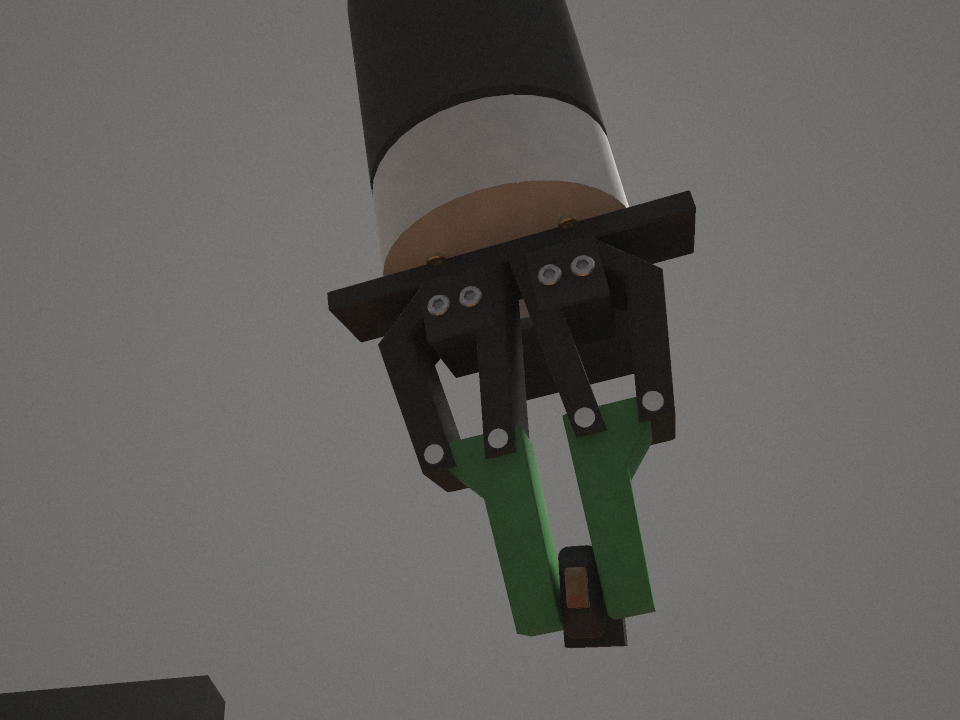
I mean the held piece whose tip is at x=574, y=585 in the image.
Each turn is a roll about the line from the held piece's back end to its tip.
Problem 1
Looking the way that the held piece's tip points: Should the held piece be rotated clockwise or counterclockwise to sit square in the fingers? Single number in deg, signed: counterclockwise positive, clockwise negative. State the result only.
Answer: -8.2

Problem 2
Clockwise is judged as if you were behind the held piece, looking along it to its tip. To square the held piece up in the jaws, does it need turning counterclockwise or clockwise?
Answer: Clockwise

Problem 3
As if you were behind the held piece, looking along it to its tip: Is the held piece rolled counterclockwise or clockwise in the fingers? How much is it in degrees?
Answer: 8.2 degrees counterclockwise
